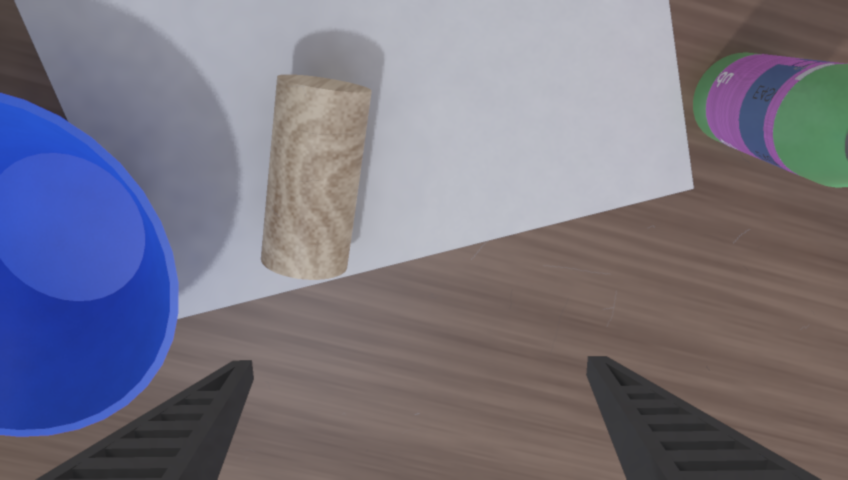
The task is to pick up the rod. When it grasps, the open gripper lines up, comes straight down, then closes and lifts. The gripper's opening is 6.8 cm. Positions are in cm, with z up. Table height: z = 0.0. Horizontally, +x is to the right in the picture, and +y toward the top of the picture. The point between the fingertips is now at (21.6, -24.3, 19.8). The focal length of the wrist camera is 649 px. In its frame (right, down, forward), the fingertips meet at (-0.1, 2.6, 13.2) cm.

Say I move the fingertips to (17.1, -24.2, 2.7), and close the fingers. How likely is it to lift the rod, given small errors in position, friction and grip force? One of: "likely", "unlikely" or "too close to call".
too close to call

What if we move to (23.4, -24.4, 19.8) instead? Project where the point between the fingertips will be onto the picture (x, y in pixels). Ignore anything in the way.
(511, 370)

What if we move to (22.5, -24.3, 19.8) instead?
(465, 367)

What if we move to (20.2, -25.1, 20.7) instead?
(350, 426)

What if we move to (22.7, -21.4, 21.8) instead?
(493, 273)

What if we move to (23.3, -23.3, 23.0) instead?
(536, 414)

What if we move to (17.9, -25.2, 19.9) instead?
(242, 407)
